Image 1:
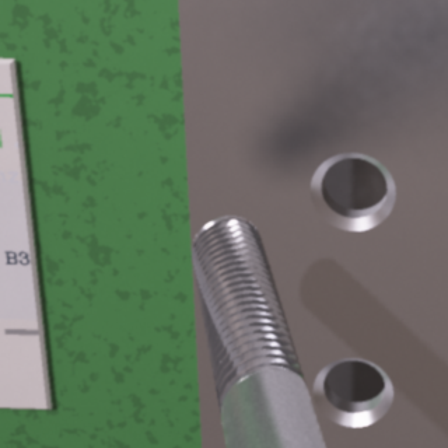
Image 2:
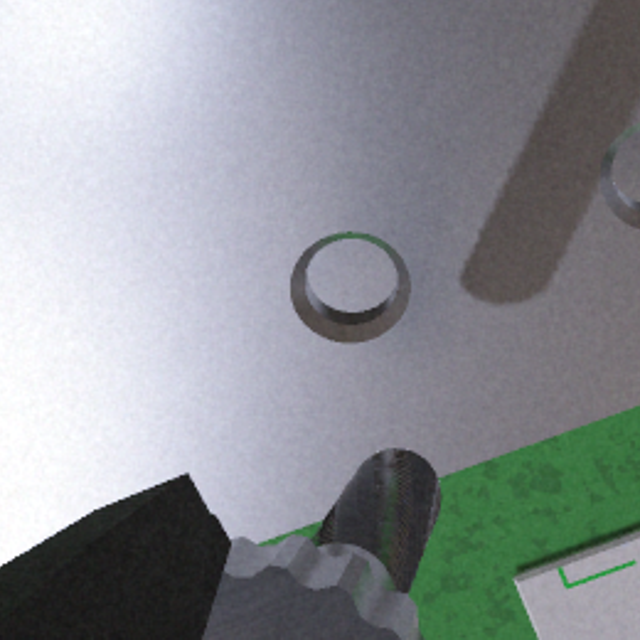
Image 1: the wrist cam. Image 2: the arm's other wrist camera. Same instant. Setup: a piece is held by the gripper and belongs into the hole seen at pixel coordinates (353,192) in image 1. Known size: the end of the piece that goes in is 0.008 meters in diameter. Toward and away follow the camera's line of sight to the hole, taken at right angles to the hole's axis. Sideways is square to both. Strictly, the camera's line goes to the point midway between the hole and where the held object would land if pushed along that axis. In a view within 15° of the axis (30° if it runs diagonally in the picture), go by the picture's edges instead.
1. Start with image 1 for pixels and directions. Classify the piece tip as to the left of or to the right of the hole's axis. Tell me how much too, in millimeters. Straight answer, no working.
left, 12 mm
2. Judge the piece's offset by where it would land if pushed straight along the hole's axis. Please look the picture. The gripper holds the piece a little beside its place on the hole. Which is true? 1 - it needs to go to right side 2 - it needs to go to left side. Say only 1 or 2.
1
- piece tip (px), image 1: (226, 245)
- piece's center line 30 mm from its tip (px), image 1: (267, 414)
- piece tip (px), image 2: (396, 495)
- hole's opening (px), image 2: (350, 288)
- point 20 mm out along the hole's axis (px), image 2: (333, 406)
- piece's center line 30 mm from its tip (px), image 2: (334, 613)
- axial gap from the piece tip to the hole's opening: 14 mm
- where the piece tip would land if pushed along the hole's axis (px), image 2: (401, 401)
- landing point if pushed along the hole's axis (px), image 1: (256, 190)
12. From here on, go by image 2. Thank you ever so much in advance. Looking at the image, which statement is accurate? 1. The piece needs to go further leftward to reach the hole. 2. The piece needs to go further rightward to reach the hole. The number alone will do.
1
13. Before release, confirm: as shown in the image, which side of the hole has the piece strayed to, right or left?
Right
